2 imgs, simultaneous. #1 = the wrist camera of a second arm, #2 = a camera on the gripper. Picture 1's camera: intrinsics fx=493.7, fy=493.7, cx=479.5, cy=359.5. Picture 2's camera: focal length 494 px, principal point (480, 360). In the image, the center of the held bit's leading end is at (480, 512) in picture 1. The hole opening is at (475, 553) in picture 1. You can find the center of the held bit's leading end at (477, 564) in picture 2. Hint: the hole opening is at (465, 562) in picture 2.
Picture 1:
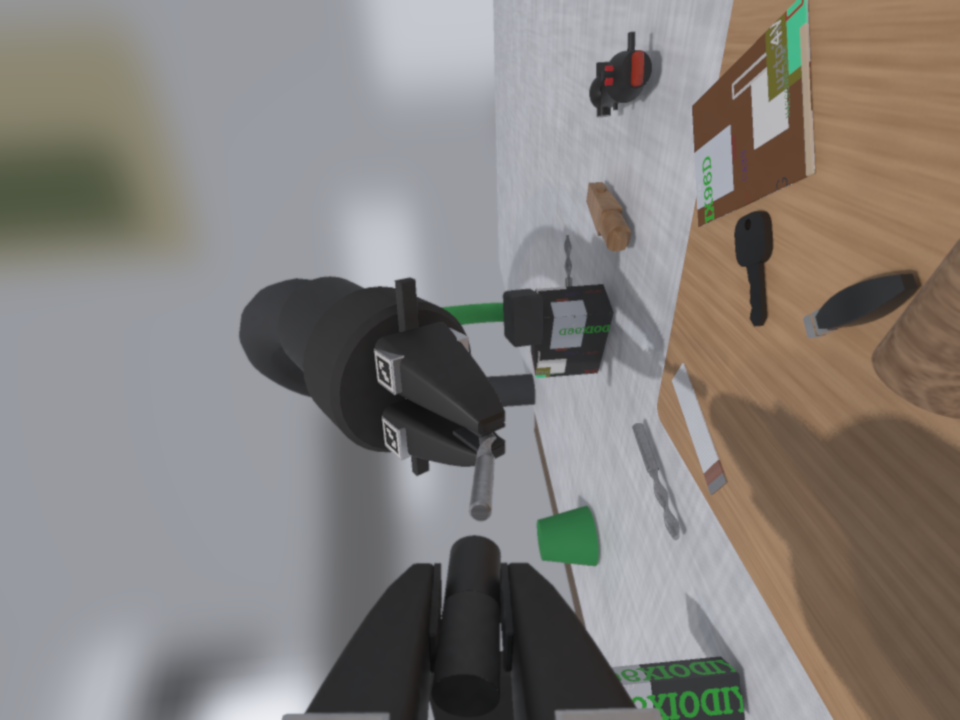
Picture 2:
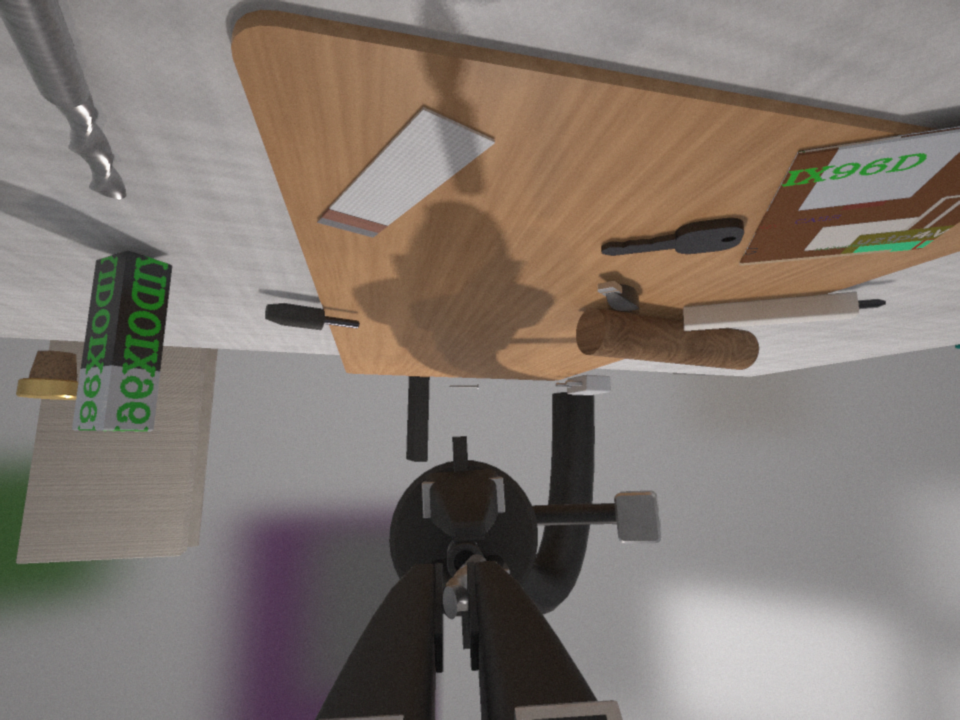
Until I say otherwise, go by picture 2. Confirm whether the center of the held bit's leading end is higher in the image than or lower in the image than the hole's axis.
higher

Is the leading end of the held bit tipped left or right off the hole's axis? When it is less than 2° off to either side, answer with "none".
right

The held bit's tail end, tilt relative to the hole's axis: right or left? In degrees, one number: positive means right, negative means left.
-8

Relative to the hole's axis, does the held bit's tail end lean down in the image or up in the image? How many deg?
0°
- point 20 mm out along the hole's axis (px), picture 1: (478, 505)
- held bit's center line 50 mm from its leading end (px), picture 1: (487, 440)
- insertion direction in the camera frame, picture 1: [-0.05, 0.41, -0.91]
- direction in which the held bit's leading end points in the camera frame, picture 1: [-0.06, 0.28, -0.96]
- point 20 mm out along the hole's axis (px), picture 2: (467, 570)
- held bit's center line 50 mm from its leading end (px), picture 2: (460, 587)
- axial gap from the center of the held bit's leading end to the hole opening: 12.3 mm
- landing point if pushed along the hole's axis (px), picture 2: (475, 560)
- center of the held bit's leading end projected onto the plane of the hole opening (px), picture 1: (477, 543)
